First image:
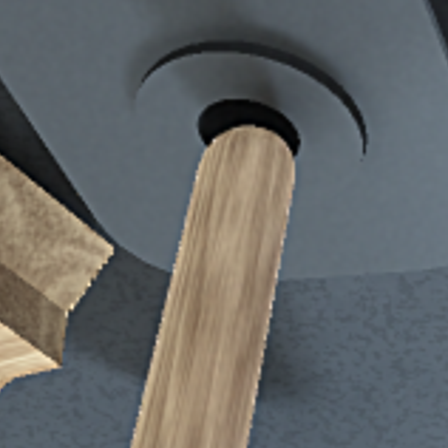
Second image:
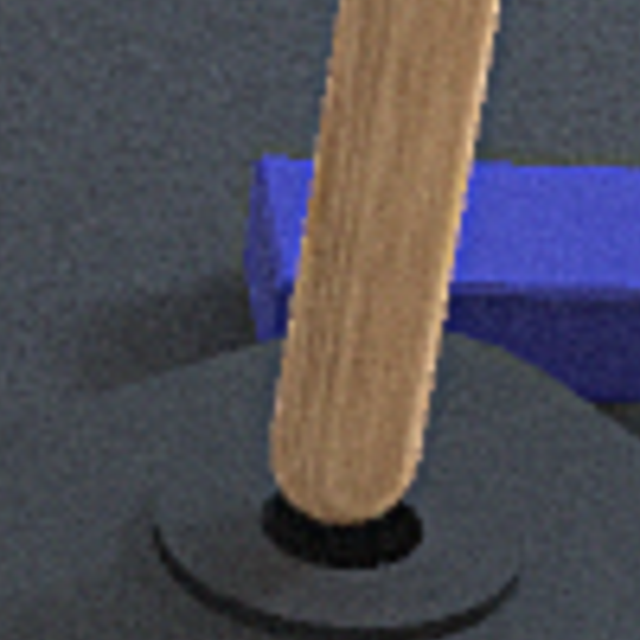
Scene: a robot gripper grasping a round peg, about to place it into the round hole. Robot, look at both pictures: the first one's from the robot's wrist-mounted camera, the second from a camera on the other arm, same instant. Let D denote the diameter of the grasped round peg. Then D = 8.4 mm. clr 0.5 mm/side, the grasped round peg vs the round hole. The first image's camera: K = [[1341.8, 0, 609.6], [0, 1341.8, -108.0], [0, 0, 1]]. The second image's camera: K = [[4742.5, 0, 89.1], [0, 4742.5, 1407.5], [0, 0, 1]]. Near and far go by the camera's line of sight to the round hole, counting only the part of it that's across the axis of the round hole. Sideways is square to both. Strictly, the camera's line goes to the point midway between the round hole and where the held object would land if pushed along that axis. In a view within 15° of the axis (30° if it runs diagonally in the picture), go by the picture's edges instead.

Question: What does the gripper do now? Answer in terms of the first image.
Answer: Swing the round peg's back end 7° left and 4° closer to the camera, pivoting on its tip. Shift the round peg 0.5 mm left. Then push it straight in.
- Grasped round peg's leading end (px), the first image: [255, 135]
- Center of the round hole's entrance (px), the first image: [248, 134]
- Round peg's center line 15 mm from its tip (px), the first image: [223, 283]
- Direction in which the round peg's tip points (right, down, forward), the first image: [-0.02, -0.69, 0.72]
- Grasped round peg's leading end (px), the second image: [333, 515]
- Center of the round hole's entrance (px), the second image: [341, 524]
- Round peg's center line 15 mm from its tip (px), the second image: [375, 265]
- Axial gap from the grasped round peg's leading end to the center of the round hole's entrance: 0.3 mm
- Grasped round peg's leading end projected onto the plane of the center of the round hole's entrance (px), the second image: [332, 519]
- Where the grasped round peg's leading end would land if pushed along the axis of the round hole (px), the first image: [255, 133]
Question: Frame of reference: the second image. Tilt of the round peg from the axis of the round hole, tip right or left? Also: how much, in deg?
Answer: 3° left
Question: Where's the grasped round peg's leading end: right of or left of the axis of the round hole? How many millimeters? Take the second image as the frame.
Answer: 0.5 mm left
